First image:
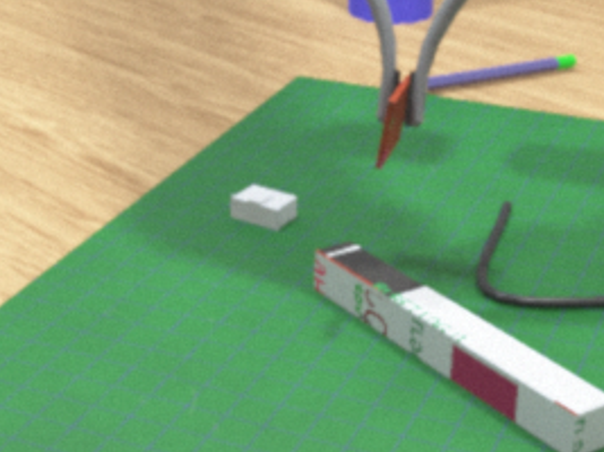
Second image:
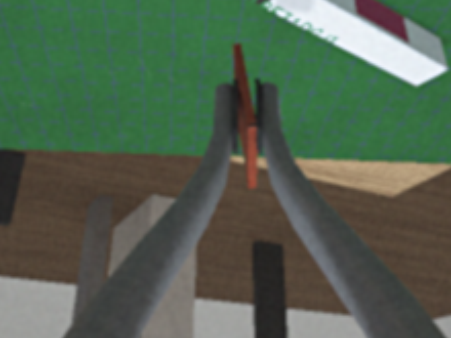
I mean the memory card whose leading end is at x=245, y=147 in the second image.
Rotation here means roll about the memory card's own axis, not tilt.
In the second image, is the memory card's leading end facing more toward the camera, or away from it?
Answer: away

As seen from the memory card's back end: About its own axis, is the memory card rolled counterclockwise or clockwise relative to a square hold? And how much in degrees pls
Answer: counterclockwise, 8 degrees

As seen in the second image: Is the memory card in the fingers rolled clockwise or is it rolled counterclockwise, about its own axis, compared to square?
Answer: counterclockwise
